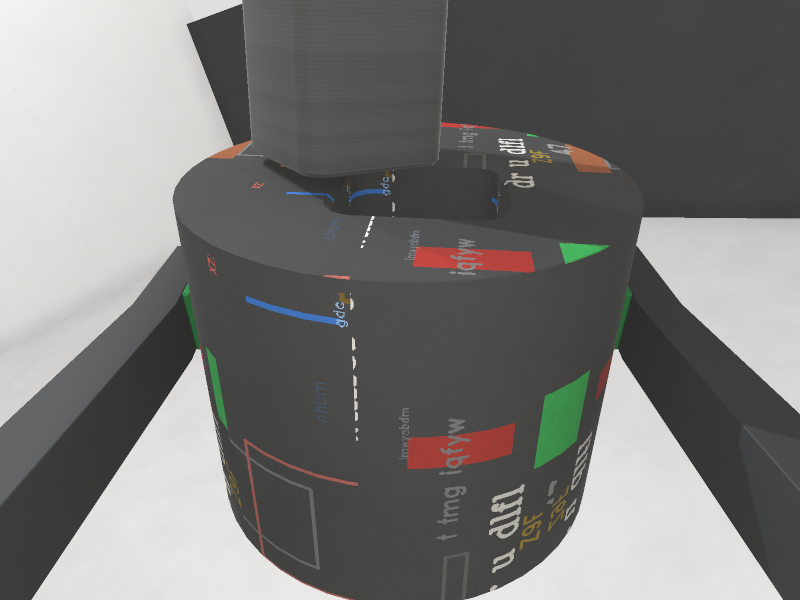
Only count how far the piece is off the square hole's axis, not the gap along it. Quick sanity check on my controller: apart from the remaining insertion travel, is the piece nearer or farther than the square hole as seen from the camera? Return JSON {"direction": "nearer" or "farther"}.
{"direction": "farther"}

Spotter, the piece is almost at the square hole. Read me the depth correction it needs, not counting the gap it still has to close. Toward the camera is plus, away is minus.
+10.4 mm

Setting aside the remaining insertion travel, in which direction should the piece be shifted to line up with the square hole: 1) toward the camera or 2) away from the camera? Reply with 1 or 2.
1

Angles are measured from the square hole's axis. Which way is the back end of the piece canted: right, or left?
It's canted right.

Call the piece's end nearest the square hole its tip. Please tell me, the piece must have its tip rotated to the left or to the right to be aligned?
To the right.

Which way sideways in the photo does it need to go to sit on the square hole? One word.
right

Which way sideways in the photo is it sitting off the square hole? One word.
left

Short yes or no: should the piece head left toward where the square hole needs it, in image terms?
No

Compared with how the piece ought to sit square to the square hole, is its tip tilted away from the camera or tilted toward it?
Toward it

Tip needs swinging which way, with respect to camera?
Away from the camera.

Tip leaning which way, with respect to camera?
Toward the camera.
